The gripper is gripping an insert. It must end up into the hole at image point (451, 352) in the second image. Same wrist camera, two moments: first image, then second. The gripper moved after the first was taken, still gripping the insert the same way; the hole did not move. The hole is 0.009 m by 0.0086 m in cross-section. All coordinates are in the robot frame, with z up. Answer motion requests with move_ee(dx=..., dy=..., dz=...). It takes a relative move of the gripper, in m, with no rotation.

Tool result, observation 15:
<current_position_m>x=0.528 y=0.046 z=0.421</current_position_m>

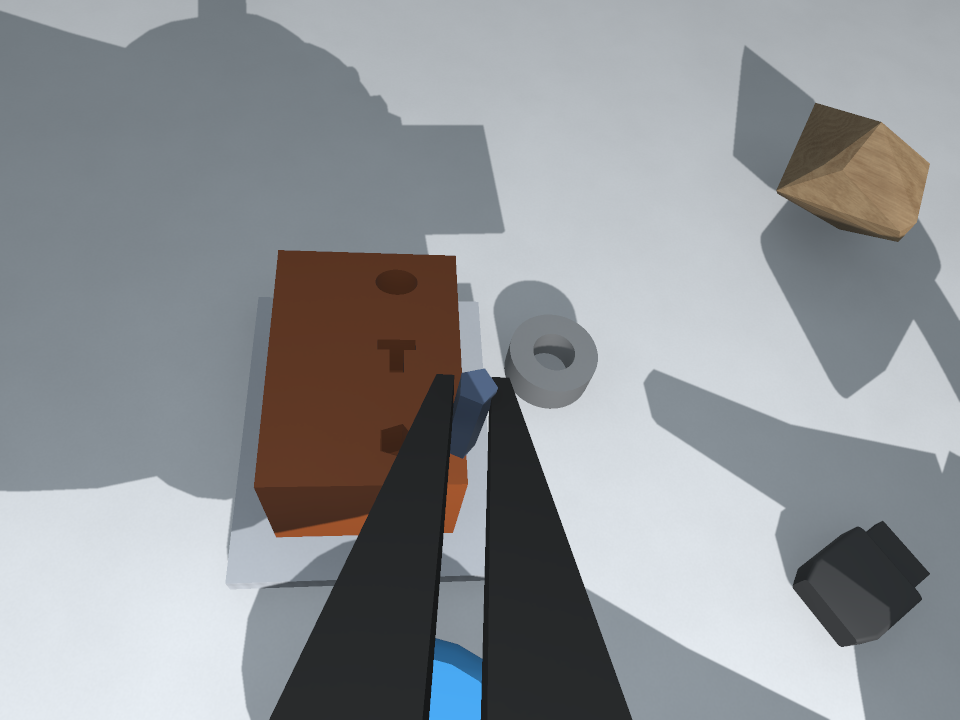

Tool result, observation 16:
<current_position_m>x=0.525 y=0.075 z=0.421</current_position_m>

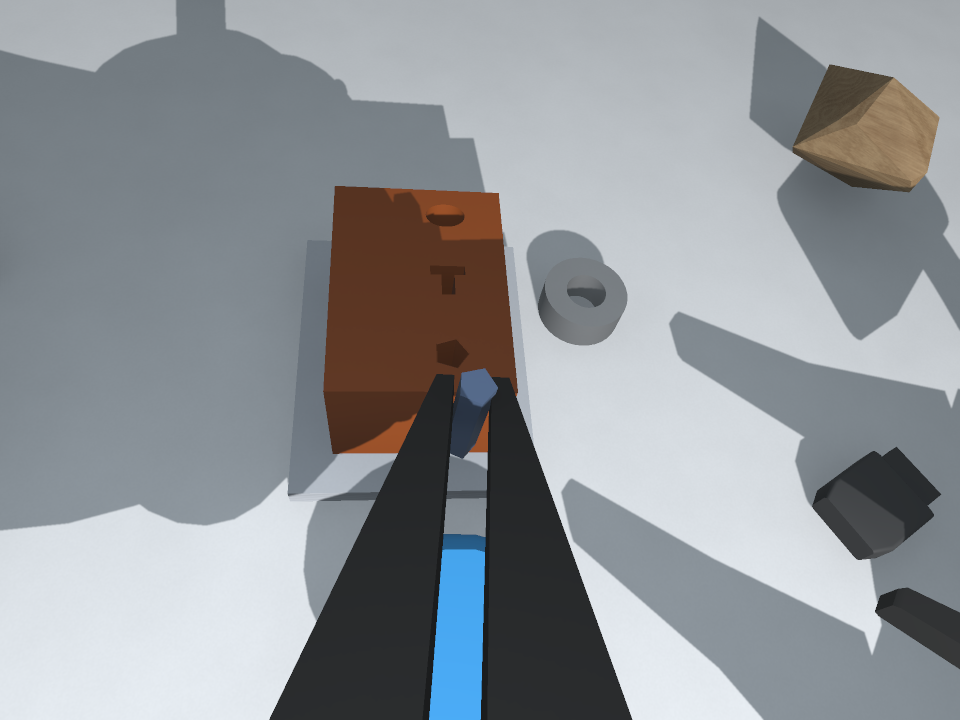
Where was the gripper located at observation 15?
x=0.528 y=0.046 z=0.421
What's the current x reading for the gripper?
0.525
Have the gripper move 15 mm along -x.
move_ee(dx=-0.015, dy=0.000, dz=0.000)
